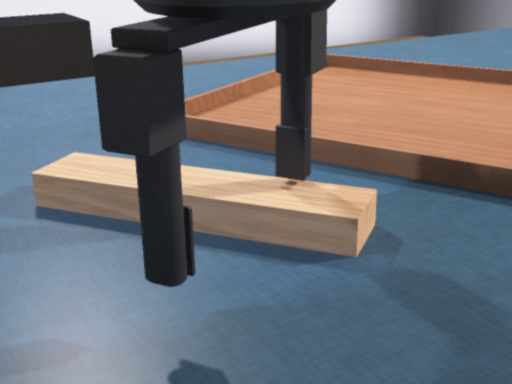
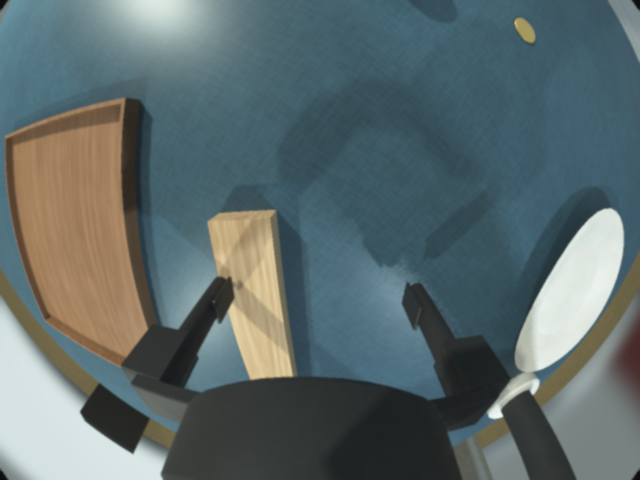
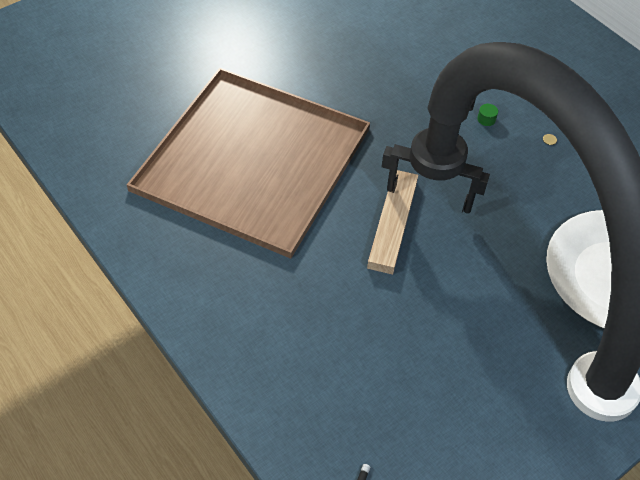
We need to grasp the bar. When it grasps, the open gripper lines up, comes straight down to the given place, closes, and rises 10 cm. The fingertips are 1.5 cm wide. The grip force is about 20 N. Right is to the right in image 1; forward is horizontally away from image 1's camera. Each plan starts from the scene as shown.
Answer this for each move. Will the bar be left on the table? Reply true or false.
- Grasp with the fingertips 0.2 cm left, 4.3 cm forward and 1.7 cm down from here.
false
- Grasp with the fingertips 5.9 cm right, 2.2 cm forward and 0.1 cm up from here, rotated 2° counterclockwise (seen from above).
true
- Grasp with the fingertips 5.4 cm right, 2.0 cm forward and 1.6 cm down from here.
false
